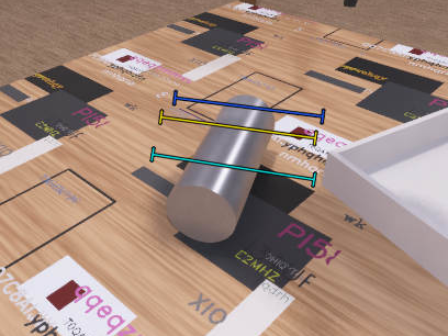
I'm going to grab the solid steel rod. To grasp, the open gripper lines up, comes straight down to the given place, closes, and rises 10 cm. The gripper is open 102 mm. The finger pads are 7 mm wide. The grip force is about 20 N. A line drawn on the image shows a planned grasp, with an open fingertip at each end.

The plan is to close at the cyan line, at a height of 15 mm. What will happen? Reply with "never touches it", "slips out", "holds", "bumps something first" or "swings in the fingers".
holds
